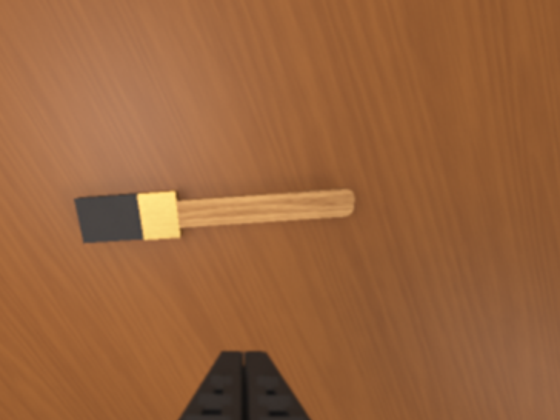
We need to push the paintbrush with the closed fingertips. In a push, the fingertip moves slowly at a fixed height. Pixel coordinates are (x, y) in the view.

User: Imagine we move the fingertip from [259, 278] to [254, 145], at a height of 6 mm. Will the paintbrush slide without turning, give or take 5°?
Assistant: No

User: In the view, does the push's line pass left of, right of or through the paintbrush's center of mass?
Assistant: Right of it

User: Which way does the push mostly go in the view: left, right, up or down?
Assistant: up
